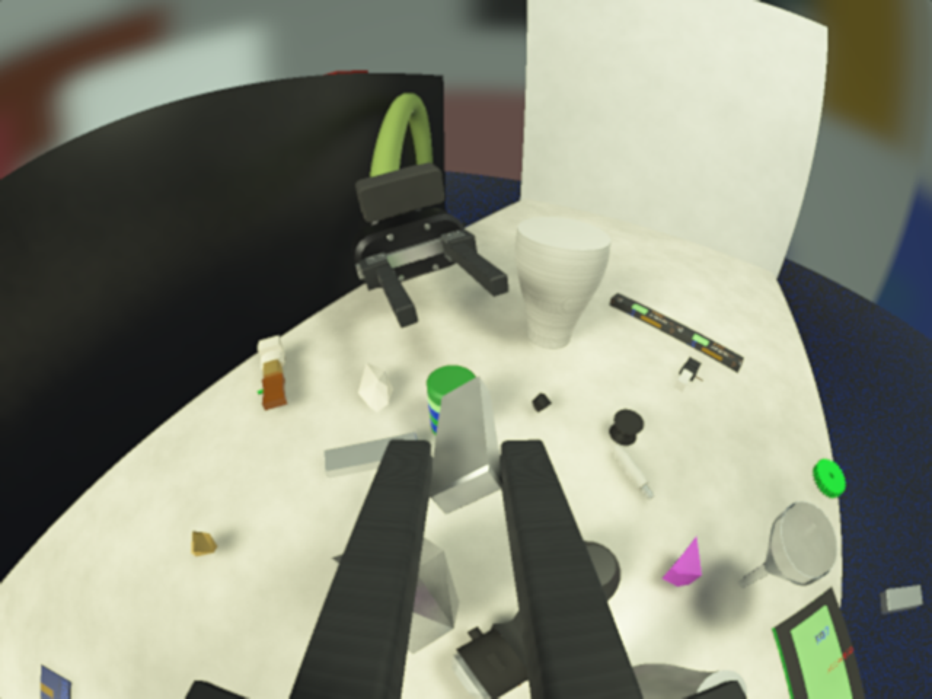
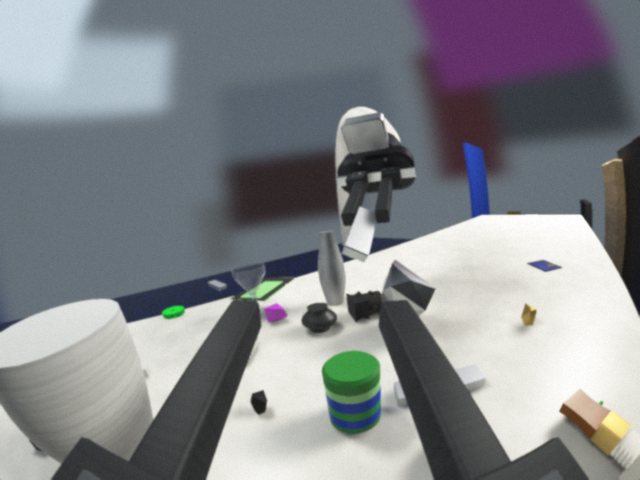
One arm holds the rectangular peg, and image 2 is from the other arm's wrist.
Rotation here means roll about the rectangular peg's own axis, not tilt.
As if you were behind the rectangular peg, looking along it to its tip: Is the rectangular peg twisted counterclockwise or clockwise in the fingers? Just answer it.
Counterclockwise
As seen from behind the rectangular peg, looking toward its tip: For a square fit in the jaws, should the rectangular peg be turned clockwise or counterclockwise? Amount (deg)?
32 degrees clockwise
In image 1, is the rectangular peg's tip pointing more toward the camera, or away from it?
Away
